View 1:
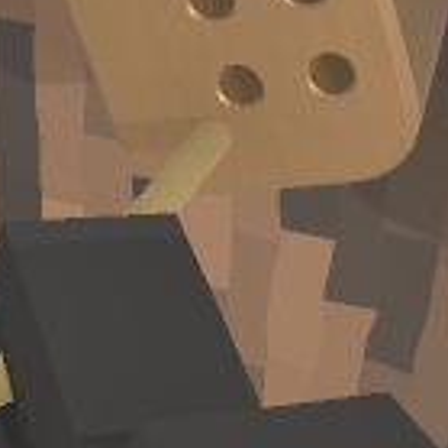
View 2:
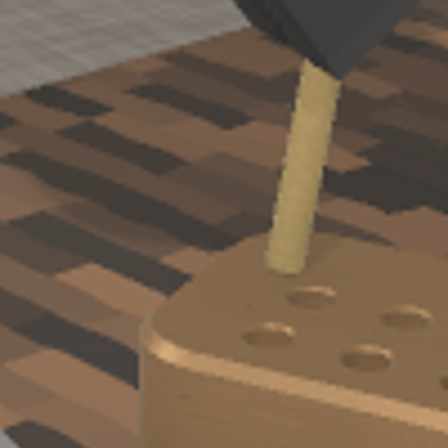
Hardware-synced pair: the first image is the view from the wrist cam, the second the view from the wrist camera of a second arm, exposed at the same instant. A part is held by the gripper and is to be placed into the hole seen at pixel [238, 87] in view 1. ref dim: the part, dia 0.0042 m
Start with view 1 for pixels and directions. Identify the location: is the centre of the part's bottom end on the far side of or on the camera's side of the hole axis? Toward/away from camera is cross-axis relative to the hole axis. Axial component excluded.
far side
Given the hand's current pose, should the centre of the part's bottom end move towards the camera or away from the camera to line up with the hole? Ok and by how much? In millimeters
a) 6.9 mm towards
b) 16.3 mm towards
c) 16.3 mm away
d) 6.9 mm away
a
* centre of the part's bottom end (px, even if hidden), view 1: (216, 133)
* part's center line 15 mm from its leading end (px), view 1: (156, 206)
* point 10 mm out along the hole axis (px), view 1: (213, 141)
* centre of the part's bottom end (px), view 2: (283, 269)
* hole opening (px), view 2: (311, 297)
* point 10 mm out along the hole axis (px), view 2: (316, 211)
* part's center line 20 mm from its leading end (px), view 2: (317, 94)
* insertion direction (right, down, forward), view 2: [-0.03, 0.84, 0.53]
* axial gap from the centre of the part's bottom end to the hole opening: 0.4 mm
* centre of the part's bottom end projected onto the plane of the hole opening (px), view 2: (283, 272)
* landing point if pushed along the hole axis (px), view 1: (217, 131)
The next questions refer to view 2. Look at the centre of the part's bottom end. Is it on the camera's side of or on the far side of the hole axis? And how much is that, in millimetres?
far side, 6.1 mm
